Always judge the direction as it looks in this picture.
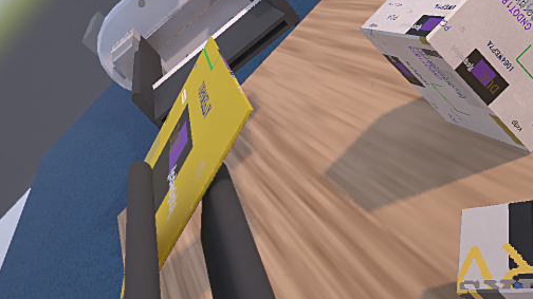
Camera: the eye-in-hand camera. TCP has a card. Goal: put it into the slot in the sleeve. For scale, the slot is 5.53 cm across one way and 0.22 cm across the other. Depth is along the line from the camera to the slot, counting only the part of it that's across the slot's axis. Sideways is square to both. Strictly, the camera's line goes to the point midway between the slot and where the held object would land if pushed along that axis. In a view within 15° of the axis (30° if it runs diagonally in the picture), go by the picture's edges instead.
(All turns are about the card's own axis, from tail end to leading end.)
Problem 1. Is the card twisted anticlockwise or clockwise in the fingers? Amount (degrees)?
clockwise, 26°

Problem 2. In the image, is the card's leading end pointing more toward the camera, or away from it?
away
